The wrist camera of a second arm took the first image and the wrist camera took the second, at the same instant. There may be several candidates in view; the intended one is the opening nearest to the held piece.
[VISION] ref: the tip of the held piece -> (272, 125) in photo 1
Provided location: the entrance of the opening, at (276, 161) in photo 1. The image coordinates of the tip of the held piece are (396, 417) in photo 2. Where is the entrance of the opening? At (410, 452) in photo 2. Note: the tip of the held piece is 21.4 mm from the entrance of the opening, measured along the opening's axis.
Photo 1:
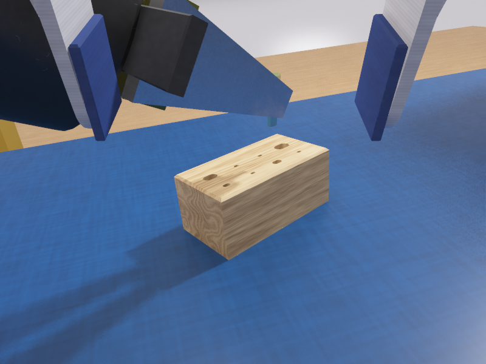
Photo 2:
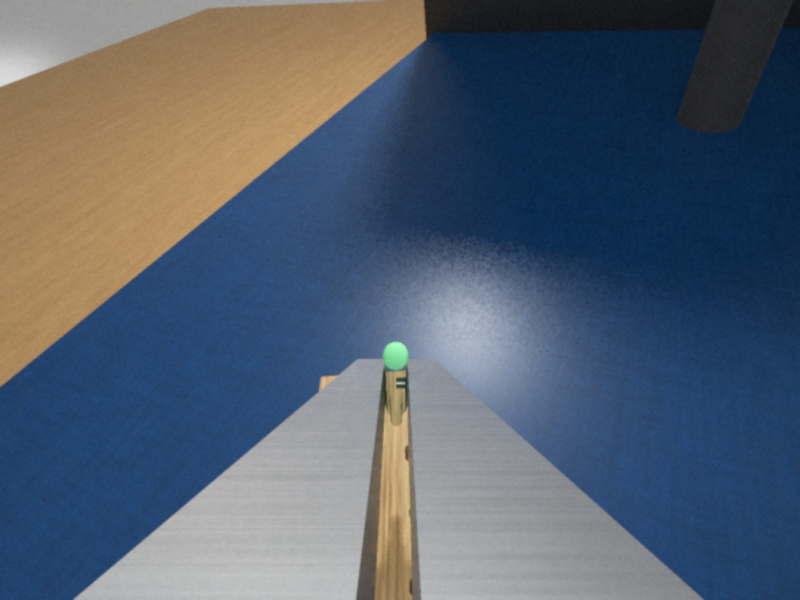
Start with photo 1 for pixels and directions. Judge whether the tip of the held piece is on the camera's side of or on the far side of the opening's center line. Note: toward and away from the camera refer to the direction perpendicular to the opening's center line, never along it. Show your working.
Photo 1: tip at (272, 125), opening at (276, 161)
Photo 2: tip at (396, 417), opening at (410, 452)
Let g be the gap along the axis, d the offset away from photo 1's camera, and s the offset to the right in photo 1
s ≈ -1.5 mm
In photo 1 it looks 20.1 mm out along the axis: 0.91 g + 0.41 d = 20.1
In photo 2 it looks -2.0 mm across the axis (right is positive): -0.61 d + 0.79 s = -2.0
Solving: g = 21.5 mm, d = 1.3 mm
Final answer: Far side
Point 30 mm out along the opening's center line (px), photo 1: (274, 110)
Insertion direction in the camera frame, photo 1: [0.09, 0.89, 0.44]
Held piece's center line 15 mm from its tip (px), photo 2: (395, 386)
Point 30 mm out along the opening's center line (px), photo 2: (400, 399)
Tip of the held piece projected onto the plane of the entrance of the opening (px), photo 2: (404, 453)
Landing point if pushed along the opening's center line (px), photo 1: (274, 160)
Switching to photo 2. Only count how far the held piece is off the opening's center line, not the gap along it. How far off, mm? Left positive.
2.0 mm
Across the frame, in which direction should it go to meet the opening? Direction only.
right
